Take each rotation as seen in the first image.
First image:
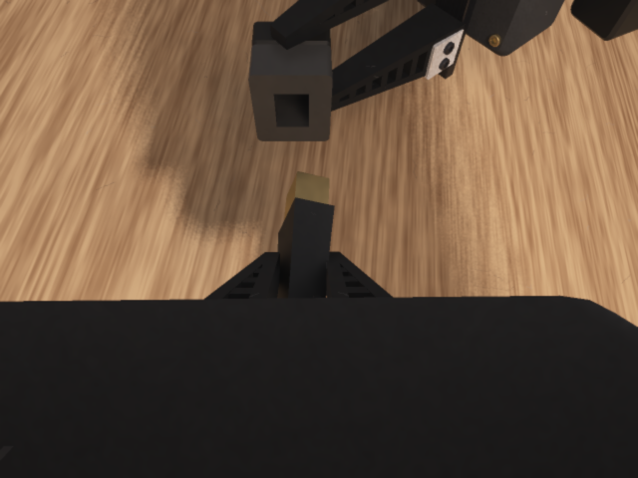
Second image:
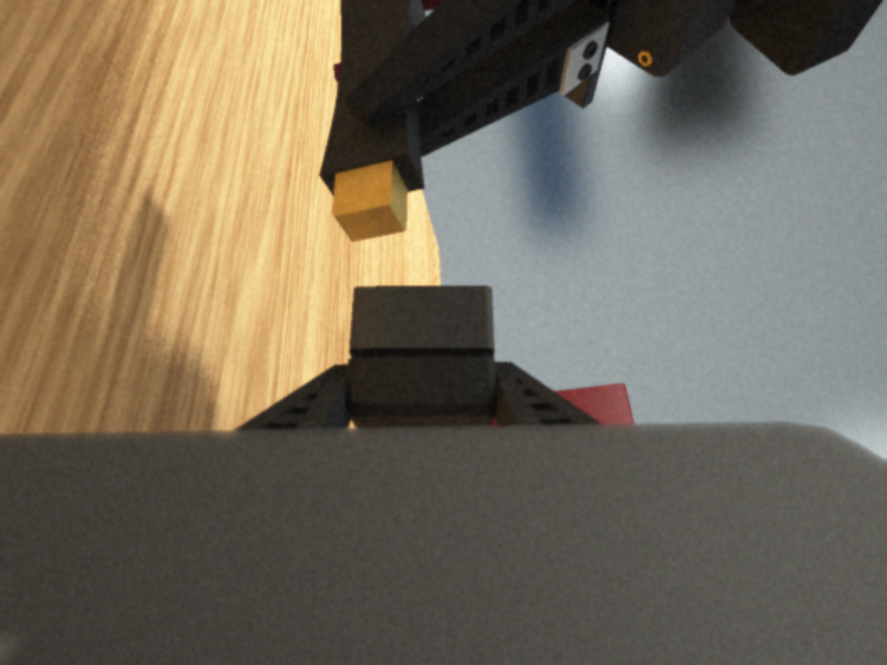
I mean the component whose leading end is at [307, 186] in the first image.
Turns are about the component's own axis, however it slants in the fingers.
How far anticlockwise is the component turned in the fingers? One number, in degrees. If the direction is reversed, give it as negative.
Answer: -16.1
